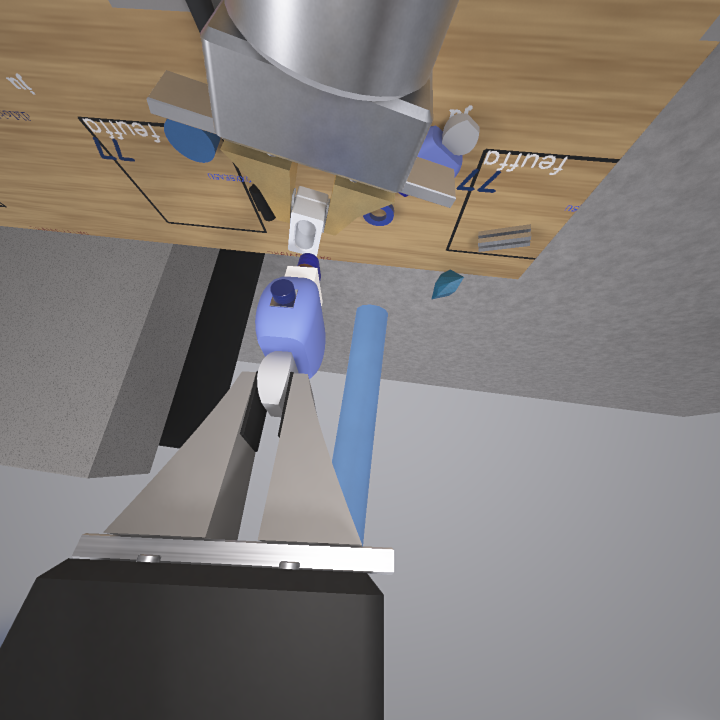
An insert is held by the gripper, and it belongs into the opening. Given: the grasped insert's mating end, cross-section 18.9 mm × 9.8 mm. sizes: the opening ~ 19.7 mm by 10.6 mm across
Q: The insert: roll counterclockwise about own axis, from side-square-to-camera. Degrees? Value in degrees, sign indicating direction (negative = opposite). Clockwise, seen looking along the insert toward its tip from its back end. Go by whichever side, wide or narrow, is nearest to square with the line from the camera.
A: +18
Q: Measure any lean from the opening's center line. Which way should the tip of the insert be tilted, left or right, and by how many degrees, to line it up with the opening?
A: Left, 2 degrees
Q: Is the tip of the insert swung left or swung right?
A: It's swung right.
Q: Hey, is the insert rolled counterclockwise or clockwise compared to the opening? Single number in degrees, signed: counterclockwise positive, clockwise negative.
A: +16
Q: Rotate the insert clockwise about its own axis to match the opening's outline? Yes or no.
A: yes
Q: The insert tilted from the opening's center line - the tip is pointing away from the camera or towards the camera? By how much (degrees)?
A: away, 1 degree
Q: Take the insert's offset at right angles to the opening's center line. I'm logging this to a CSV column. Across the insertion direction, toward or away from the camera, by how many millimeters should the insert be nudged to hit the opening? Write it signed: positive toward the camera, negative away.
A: -4.6
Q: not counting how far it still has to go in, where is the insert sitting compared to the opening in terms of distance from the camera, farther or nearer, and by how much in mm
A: nearer, 4.6 mm
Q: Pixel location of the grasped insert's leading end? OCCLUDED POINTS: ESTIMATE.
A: (310, 267)
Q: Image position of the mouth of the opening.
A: (304, 236)
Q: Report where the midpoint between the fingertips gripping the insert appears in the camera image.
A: (280, 382)
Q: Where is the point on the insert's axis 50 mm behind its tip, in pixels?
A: (289, 350)
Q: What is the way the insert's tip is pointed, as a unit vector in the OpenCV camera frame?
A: [0.10, -0.86, 0.51]
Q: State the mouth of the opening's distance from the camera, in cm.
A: 18.8 cm
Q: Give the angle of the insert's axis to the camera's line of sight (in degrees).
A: 45 degrees
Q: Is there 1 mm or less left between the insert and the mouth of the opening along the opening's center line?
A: no
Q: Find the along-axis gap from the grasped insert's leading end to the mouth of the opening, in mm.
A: 25.3 mm
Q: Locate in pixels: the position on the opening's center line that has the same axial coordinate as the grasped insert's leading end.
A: (297, 270)
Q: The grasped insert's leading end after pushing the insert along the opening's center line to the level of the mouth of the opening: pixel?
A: (317, 233)
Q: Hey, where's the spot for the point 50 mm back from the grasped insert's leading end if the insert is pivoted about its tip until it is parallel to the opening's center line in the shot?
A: (293, 352)
